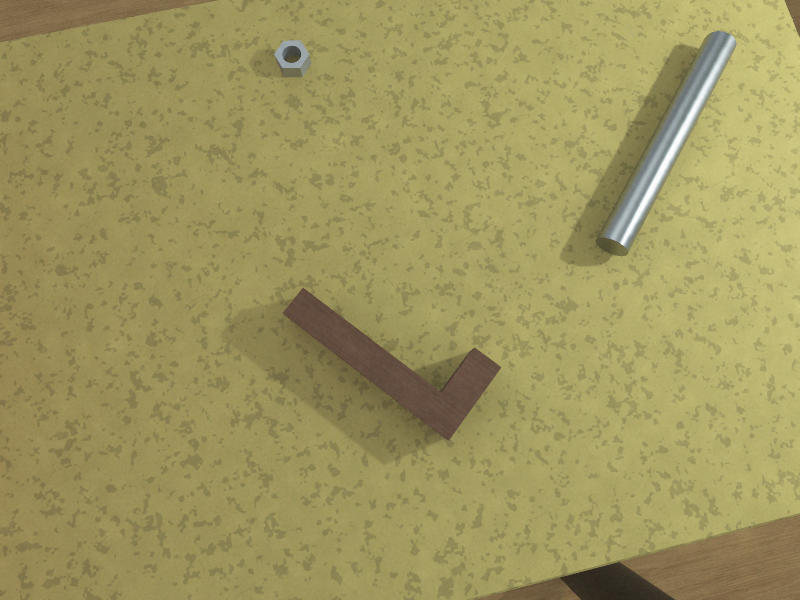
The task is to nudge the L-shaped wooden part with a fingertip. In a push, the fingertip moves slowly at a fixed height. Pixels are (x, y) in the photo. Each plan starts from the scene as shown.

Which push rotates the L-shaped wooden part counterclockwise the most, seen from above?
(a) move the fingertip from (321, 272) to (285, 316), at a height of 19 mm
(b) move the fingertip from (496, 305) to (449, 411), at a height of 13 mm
(a)
